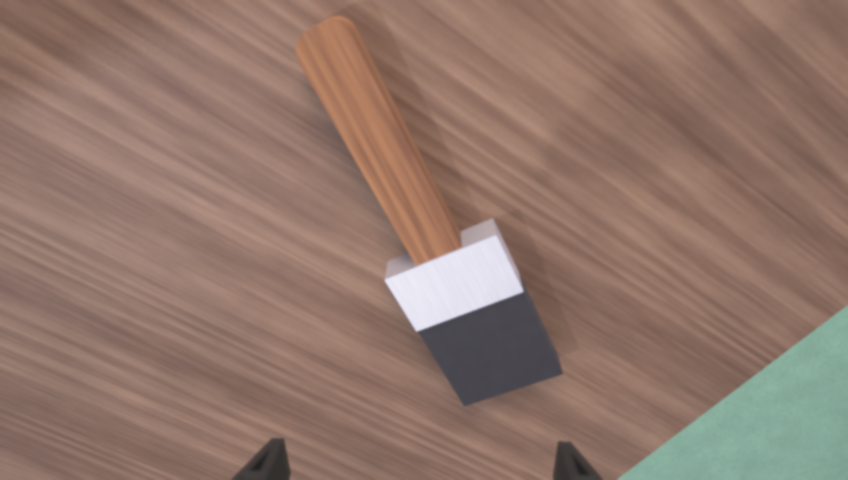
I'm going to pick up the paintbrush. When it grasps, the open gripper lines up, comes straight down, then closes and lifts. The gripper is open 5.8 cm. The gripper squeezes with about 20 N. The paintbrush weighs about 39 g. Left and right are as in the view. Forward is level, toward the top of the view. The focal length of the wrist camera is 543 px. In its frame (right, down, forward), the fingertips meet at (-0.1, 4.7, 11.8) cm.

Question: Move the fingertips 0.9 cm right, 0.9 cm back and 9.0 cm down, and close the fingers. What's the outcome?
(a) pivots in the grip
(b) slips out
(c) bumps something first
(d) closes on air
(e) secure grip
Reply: e
